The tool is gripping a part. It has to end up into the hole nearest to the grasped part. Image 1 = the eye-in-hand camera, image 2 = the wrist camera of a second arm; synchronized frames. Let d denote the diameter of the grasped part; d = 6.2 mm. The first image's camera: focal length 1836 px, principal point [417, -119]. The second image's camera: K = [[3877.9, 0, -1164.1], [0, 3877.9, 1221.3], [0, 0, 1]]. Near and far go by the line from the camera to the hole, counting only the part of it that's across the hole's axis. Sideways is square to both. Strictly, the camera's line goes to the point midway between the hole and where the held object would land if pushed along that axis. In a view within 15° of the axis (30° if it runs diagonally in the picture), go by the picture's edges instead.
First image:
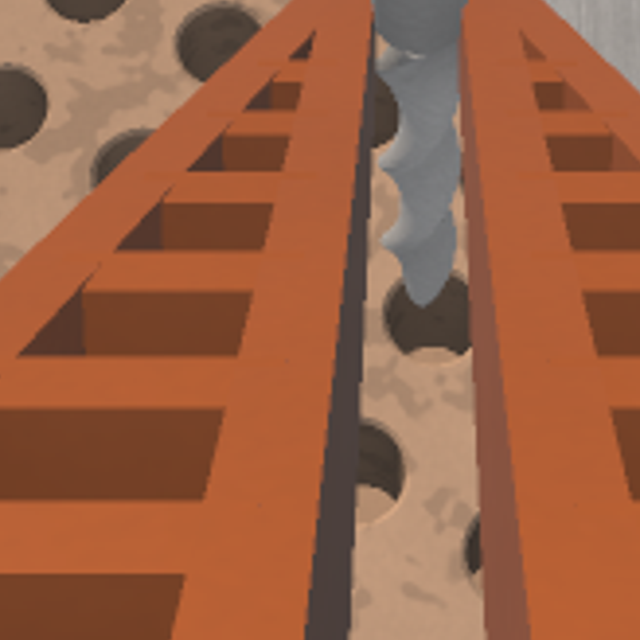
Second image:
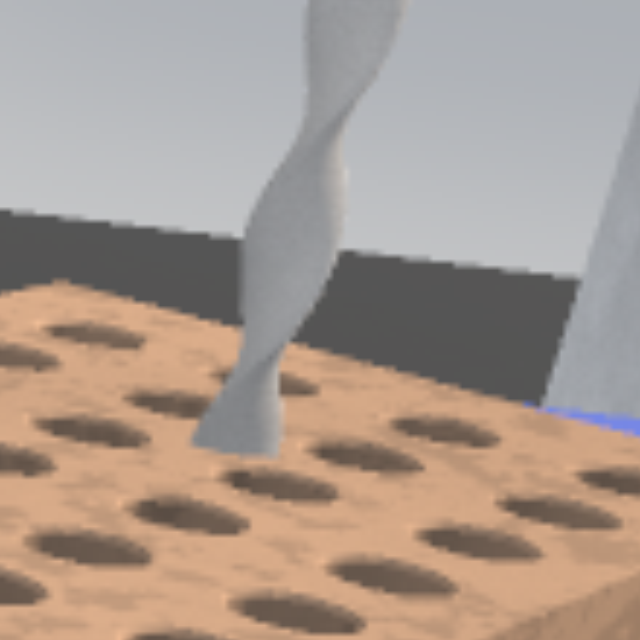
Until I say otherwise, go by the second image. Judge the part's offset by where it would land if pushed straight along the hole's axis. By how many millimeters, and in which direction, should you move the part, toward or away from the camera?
1.6 mm toward the camera
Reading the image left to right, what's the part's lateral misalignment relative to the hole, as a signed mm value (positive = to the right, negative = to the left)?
+2.1 mm
